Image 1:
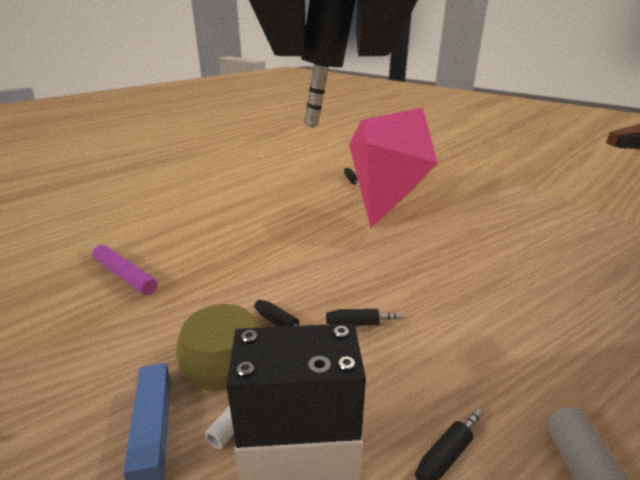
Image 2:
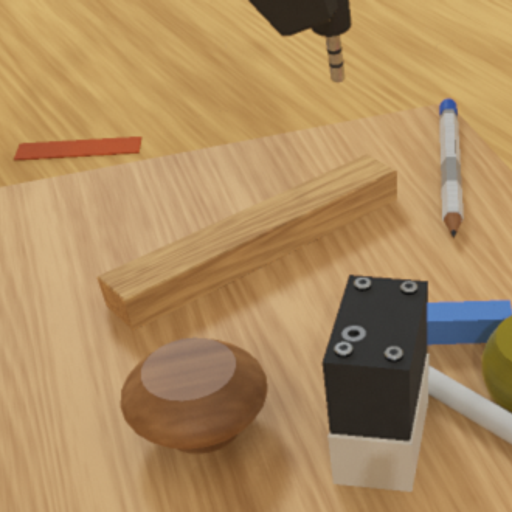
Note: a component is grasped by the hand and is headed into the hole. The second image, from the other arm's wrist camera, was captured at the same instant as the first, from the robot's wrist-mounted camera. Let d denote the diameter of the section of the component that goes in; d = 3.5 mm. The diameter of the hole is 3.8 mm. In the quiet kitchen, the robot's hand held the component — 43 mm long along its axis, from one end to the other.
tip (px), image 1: [310, 125]
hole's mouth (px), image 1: [319, 364]
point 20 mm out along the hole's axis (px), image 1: [319, 316]
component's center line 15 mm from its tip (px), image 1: [322, 57]
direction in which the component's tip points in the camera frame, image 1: [-0.18, 0.86, 0.48]
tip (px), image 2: [338, 79]
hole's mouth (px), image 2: [353, 333]
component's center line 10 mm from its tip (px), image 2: [333, 41]
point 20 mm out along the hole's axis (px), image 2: [350, 279]
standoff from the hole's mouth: 77.3 mm
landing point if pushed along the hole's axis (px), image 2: [355, 329]
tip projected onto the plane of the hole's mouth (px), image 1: [313, 364]
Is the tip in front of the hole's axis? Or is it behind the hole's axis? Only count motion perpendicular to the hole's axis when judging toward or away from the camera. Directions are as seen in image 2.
behind
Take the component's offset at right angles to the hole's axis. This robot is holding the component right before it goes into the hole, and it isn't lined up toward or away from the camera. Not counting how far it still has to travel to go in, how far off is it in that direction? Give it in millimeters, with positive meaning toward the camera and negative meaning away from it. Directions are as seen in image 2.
-1.9 mm
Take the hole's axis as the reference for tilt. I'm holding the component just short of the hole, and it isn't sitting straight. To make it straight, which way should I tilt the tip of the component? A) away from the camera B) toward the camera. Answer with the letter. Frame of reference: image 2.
B
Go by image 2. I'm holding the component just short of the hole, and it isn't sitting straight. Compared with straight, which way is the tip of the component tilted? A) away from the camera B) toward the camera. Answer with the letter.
A
